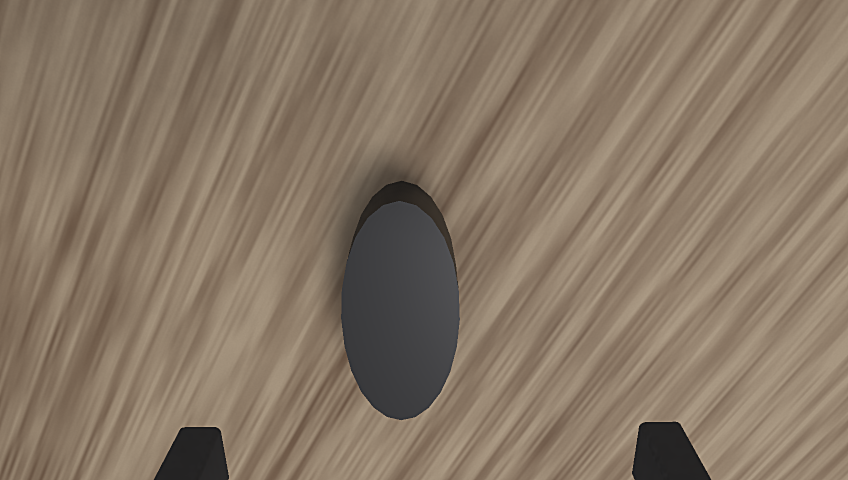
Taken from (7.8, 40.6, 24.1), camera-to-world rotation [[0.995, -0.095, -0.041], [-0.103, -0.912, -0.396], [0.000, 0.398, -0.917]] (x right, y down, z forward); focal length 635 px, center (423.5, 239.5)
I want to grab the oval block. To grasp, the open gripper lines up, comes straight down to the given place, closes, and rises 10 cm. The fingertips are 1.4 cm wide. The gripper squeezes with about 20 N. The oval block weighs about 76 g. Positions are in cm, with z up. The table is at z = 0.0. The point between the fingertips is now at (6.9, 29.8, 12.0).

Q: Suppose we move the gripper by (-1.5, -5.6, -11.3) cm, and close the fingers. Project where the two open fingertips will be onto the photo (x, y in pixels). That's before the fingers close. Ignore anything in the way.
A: (294, 374) and (518, 371)

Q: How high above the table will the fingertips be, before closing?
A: 0.6 cm

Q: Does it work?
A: Yes

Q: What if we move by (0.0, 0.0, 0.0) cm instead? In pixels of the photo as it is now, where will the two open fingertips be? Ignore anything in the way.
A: (227, 453) and (636, 448)
